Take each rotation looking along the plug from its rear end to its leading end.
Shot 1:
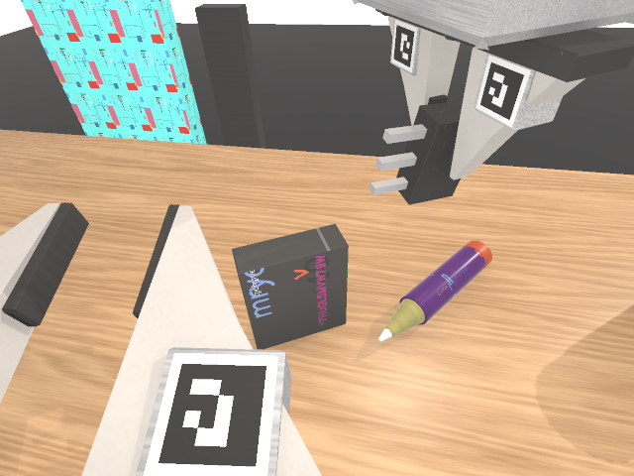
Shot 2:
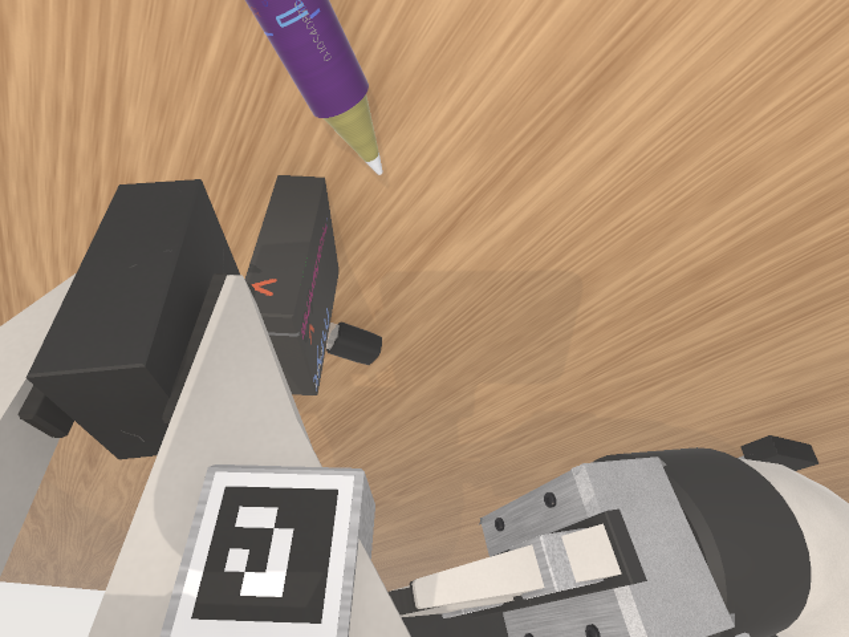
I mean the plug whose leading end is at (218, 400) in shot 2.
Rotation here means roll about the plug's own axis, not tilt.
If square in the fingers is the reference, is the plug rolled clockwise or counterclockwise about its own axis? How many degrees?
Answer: counterclockwise, 8°
